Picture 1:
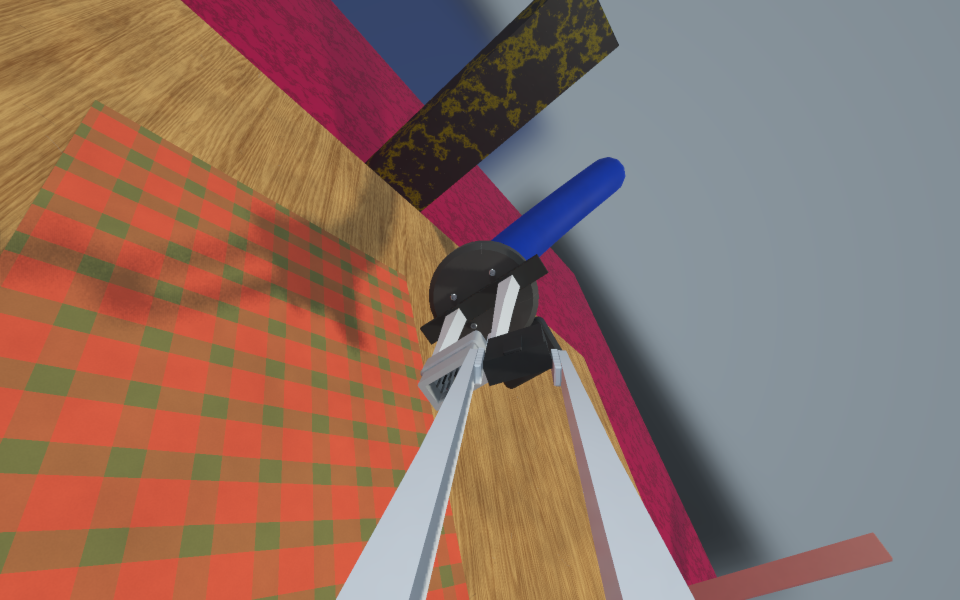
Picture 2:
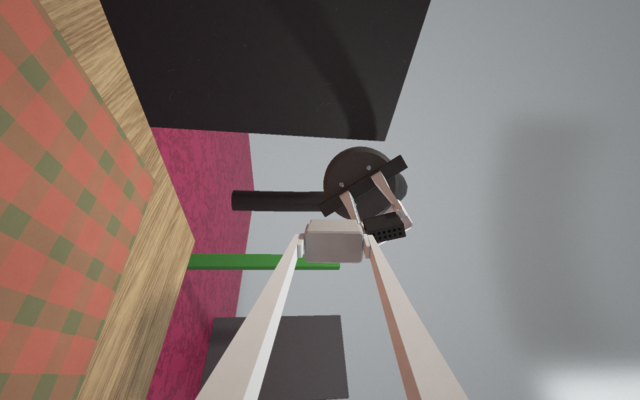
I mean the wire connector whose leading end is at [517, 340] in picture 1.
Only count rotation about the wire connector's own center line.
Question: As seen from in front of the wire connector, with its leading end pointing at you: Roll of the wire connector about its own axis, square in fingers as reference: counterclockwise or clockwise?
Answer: Clockwise

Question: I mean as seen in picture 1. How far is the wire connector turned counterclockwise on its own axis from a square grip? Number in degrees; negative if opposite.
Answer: 19

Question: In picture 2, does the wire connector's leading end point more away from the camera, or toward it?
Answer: Toward

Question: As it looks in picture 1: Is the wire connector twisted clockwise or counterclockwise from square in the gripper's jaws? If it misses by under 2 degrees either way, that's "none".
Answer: Counterclockwise

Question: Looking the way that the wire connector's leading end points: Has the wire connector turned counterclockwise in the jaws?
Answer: Yes
